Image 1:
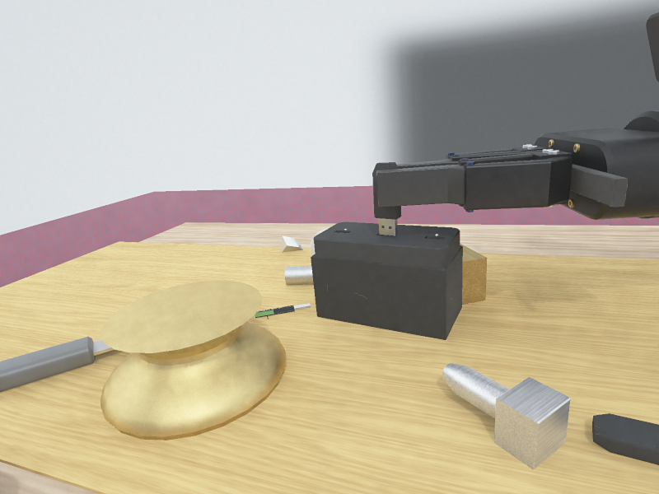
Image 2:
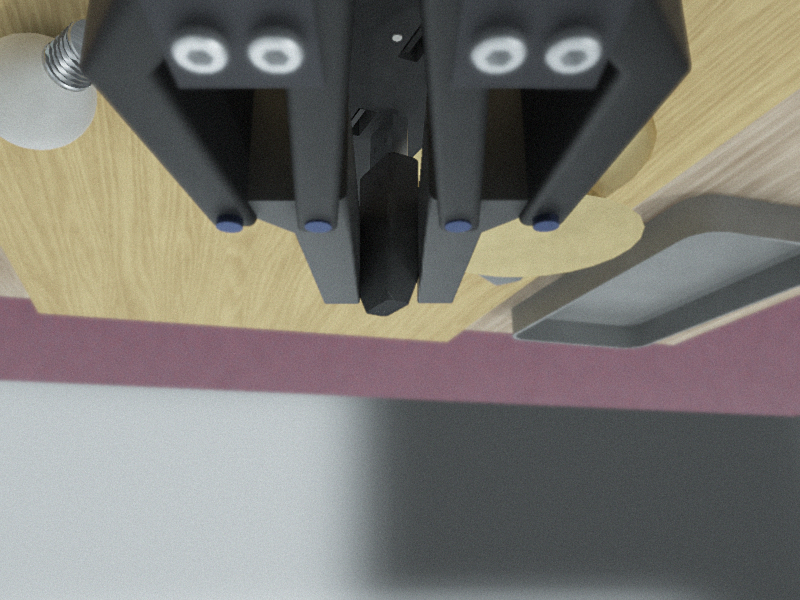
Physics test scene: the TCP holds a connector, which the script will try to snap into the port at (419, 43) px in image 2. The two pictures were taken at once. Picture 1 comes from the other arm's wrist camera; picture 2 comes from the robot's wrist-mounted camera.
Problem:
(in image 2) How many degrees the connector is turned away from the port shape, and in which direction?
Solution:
4.1° clockwise
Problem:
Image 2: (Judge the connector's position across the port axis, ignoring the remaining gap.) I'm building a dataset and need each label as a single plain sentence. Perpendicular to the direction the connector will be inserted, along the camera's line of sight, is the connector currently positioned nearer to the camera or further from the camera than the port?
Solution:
It is positioned further from the camera.
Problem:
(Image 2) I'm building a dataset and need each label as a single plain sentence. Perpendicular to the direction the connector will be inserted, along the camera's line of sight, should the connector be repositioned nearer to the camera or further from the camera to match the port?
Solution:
It should be repositioned nearer to the camera.
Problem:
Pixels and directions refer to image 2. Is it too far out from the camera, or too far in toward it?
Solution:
Too far out from the camera, 30 mm.
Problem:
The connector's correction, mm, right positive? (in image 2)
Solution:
7 mm
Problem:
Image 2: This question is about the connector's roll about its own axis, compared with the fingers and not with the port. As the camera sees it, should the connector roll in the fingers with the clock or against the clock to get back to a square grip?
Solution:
against the clock
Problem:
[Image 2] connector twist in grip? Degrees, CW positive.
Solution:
+28.4°
